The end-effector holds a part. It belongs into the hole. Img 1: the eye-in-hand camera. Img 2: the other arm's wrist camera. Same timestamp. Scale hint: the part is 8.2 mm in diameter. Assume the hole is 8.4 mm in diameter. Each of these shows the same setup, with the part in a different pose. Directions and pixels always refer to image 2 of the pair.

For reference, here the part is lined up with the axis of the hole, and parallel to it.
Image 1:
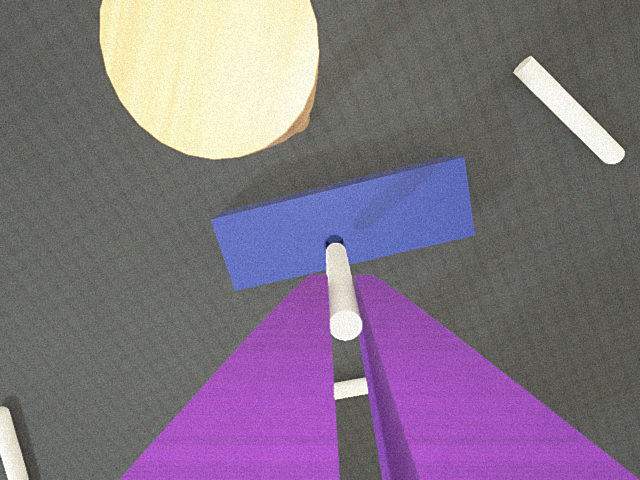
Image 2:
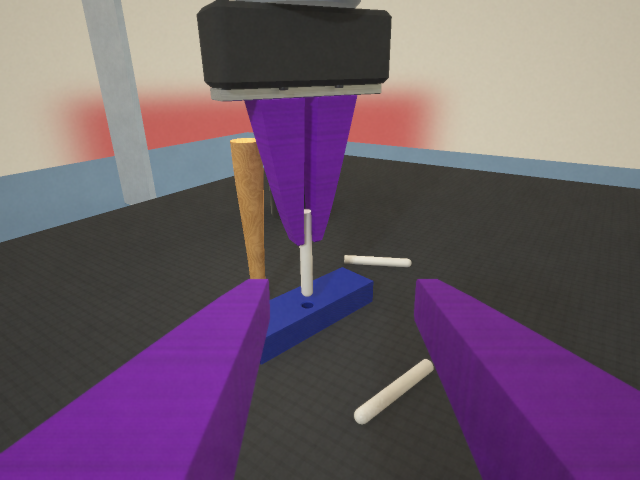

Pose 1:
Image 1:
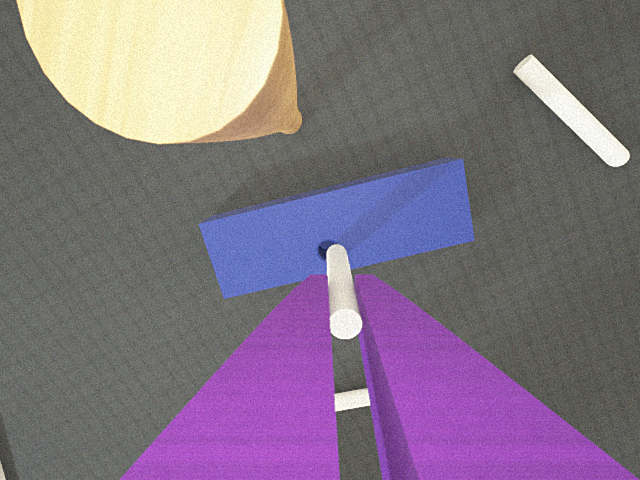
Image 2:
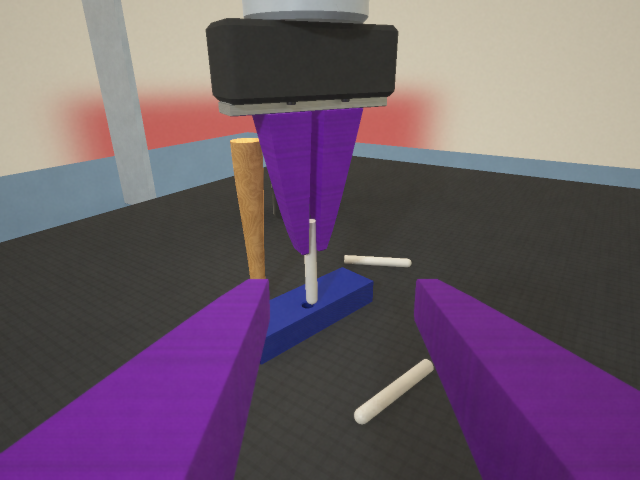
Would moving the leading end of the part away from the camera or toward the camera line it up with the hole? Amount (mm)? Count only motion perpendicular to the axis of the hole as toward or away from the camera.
Toward, 1 mm
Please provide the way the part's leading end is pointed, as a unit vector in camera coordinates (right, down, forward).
[0.02, 0.92, 0.39]

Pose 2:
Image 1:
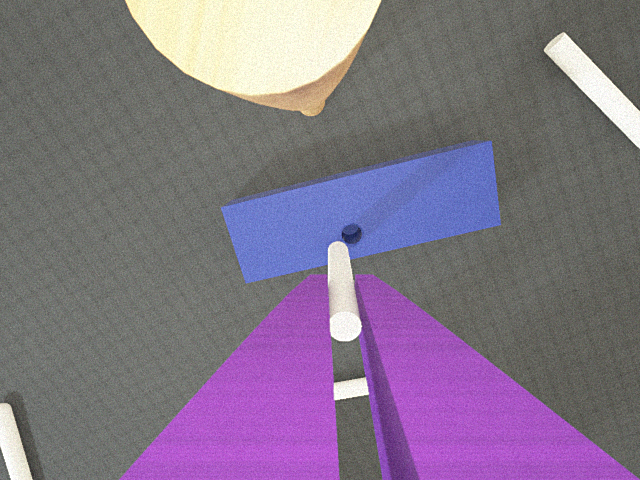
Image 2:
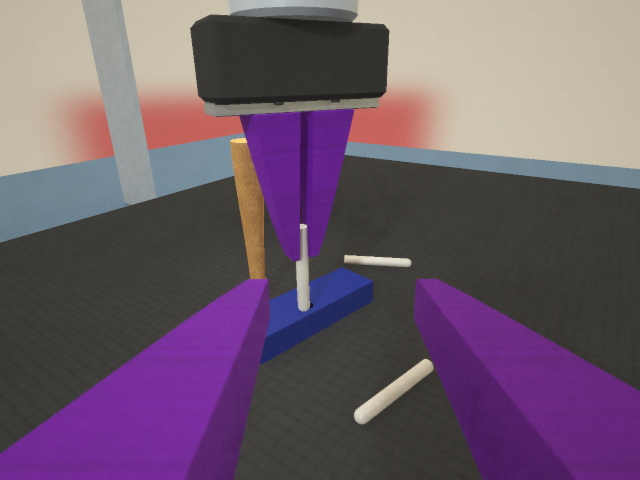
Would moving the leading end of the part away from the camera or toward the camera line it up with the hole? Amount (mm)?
Away, 8 mm
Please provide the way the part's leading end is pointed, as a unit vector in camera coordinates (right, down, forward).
[0.02, 0.92, 0.40]

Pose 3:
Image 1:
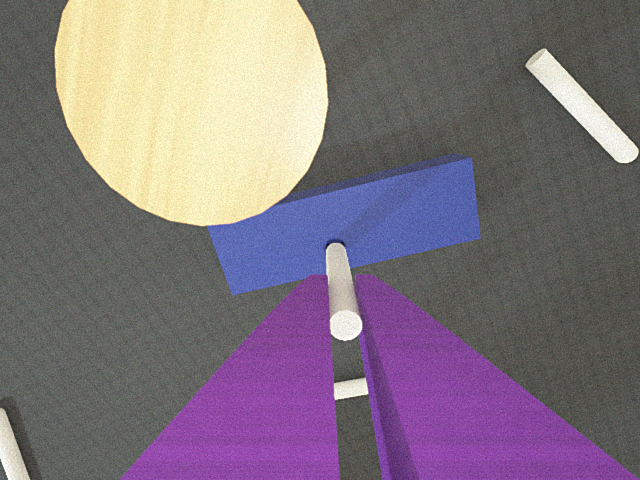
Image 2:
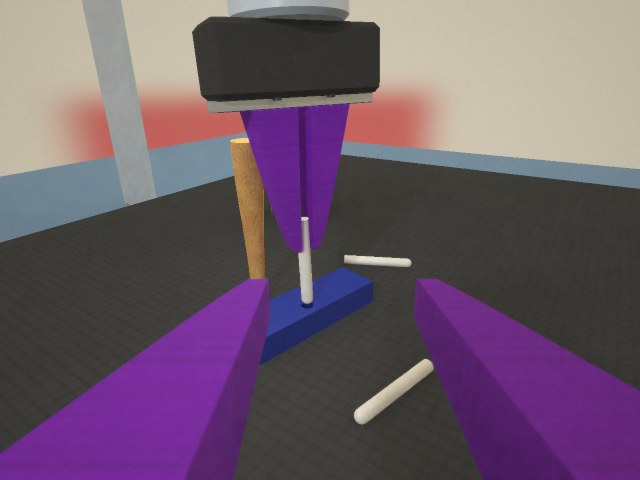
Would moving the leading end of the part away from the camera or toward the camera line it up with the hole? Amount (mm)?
0 mm
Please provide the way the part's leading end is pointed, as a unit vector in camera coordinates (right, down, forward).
[0.05, 0.94, 0.35]

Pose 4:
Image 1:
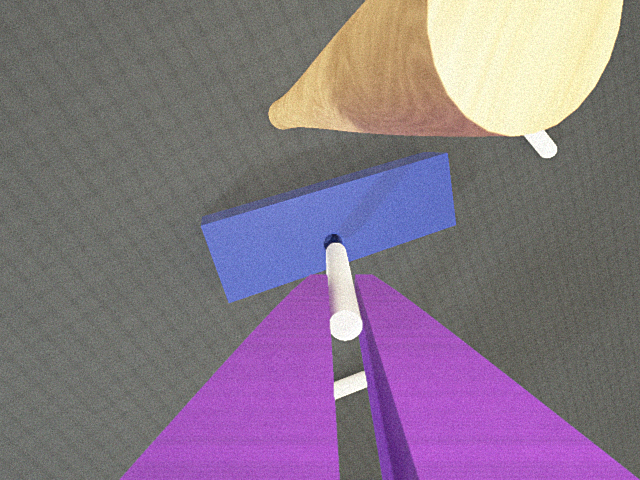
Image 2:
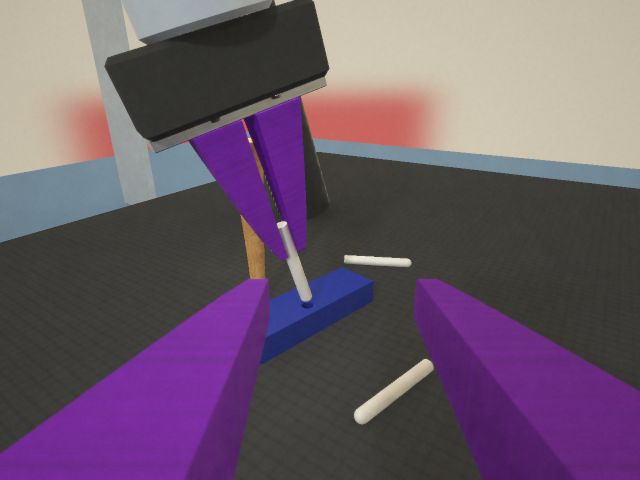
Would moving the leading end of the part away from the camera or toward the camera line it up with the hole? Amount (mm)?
Away, 2 mm
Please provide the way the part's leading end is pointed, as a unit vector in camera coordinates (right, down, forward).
[0.25, 0.82, 0.51]
